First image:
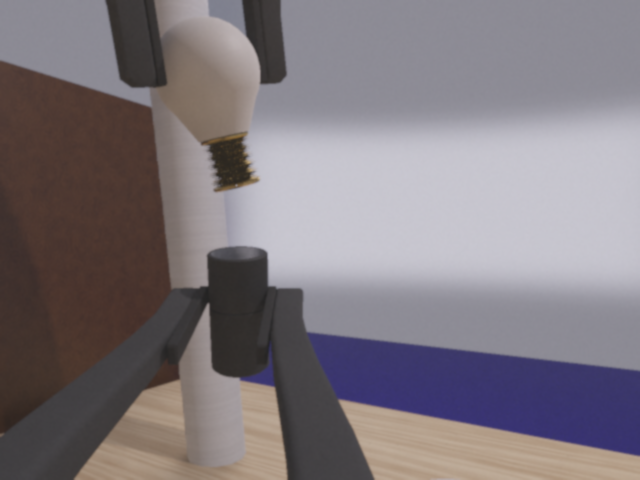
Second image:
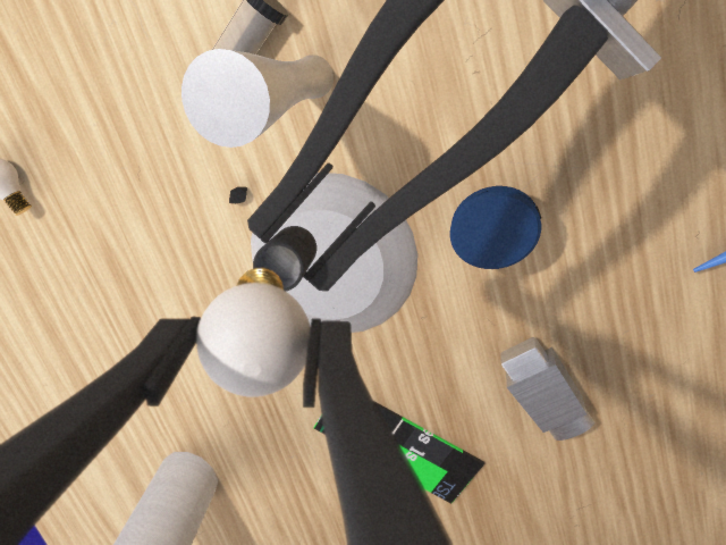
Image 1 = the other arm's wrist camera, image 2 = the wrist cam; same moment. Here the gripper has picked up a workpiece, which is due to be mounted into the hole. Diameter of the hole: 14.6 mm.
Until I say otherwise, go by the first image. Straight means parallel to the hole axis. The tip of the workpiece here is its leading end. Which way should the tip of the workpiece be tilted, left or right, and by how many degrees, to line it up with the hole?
Left, 13.3 degrees

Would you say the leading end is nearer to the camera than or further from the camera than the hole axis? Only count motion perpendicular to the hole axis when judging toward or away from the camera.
further

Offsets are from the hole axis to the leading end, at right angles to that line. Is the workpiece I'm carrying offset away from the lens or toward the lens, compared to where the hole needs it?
It's offset away from the lens.
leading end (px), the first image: x=237, y=186
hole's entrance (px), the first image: x=237, y=252
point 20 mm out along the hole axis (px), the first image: x=235, y=181
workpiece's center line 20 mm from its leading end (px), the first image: x=218, y=114
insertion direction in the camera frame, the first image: [-0.01, 0.98, 0.22]
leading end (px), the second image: x=260, y=288
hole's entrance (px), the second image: x=278, y=267
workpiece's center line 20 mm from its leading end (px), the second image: x=257, y=319
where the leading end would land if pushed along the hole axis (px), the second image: x=272, y=273
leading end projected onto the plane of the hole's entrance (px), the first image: x=239, y=250

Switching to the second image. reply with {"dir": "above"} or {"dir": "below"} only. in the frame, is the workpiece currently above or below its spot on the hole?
{"dir": "below"}
